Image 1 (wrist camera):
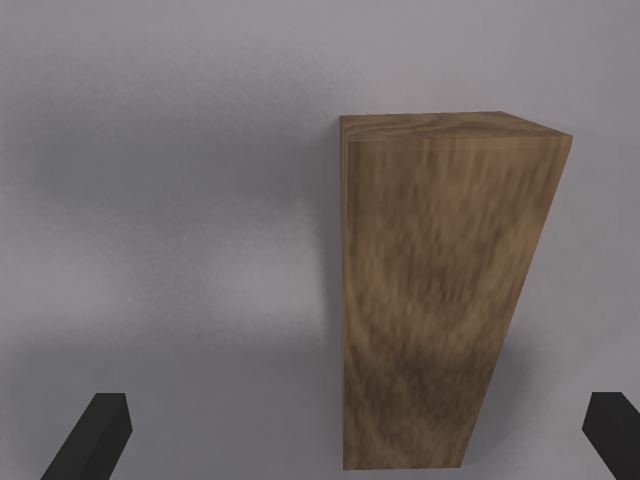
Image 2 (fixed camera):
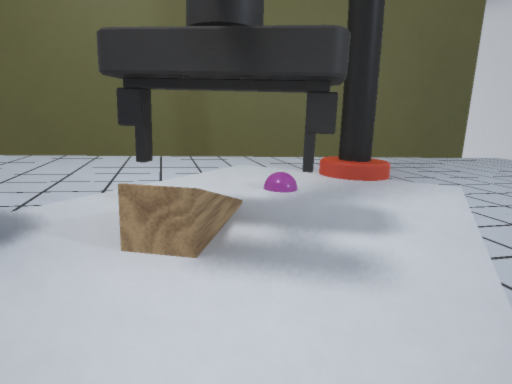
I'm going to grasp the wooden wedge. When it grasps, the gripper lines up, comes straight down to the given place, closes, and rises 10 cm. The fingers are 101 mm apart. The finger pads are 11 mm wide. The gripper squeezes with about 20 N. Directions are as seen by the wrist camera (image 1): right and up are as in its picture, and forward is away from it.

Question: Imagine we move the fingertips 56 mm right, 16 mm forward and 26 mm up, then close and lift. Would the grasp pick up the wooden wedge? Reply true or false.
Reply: false

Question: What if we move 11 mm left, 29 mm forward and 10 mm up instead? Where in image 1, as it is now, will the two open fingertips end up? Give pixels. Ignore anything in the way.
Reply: (132, 335) and (486, 335)

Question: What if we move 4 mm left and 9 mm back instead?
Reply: (93, 427) and (593, 425)

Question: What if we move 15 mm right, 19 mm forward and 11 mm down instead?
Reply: (218, 424) and (602, 423)

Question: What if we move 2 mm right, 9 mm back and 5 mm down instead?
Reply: (121, 449) and (621, 448)

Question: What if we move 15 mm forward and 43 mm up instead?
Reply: (155, 220) and (550, 219)

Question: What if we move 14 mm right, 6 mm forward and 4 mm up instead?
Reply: (202, 383) and (631, 382)
